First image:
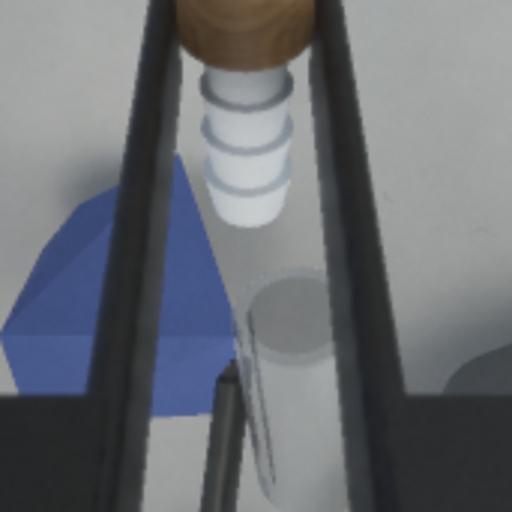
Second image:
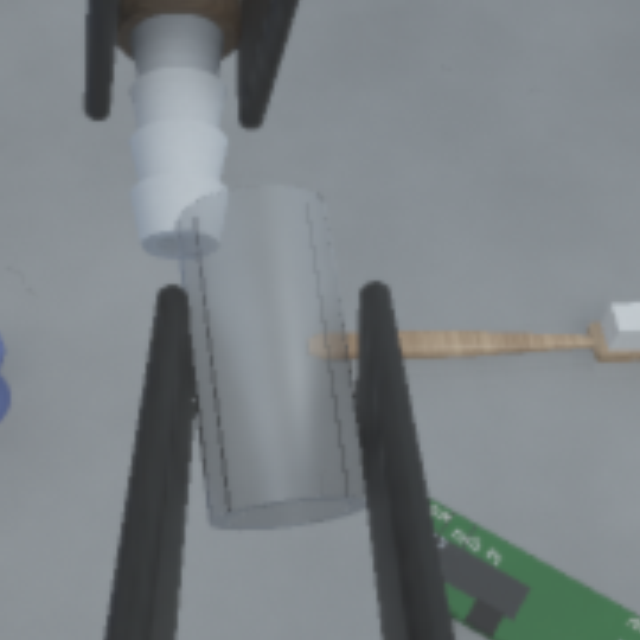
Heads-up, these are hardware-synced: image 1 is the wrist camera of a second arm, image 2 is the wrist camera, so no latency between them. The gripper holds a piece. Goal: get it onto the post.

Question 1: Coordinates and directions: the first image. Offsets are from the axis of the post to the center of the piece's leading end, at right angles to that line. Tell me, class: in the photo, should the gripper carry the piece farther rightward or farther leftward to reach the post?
It should carry it farther leftward.
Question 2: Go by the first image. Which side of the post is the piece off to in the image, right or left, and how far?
Right, 5.7 mm
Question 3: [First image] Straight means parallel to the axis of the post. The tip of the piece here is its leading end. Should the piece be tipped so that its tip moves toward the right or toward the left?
Its tip should move toward the right.
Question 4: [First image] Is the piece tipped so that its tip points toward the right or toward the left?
Its tip points toward the left.
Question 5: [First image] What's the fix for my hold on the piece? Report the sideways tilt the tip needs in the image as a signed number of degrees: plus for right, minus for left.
5°
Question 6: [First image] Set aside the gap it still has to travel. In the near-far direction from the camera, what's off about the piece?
It's too near the camera.
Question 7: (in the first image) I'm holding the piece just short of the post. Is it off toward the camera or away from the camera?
It's off toward the camera.
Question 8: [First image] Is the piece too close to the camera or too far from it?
Too close
